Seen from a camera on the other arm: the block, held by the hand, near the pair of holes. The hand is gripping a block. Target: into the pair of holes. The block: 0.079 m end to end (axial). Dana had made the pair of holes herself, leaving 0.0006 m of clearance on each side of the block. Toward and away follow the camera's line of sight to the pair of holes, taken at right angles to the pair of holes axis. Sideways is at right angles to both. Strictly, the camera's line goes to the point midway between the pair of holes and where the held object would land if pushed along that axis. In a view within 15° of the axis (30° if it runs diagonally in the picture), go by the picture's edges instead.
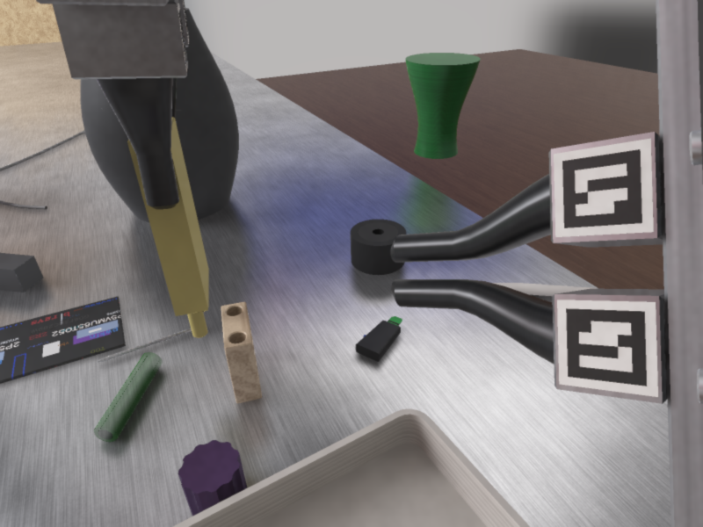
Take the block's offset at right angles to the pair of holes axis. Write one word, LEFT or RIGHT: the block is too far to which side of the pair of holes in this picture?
LEFT
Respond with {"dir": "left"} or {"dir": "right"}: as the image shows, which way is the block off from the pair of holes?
{"dir": "left"}
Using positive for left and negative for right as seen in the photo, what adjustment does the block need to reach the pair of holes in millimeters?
-13.3 mm
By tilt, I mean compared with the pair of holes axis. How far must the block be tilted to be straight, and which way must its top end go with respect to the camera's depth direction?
4.5 degrees, top end toward the camera
